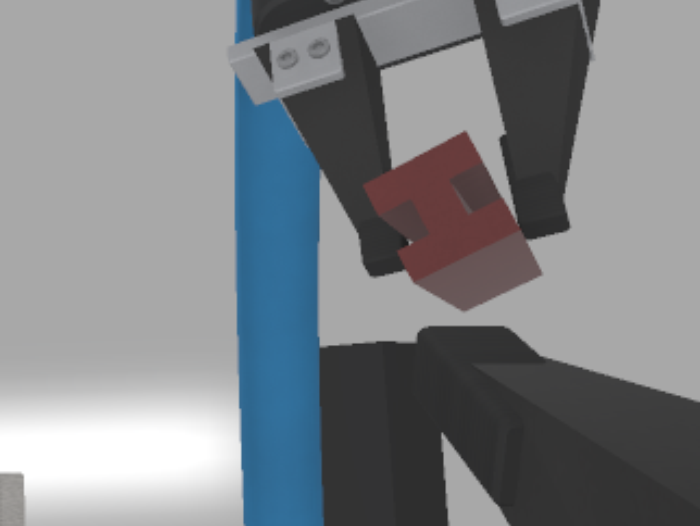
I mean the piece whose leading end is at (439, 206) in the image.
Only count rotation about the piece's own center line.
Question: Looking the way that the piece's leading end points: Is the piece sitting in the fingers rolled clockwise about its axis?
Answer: yes
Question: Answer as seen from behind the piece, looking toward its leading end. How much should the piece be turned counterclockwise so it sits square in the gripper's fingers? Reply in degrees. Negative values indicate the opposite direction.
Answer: 13
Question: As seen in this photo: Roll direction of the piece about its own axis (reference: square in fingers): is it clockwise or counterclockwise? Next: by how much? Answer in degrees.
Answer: 13° counterclockwise
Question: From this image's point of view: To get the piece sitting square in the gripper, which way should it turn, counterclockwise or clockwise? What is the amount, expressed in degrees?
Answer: 13° clockwise
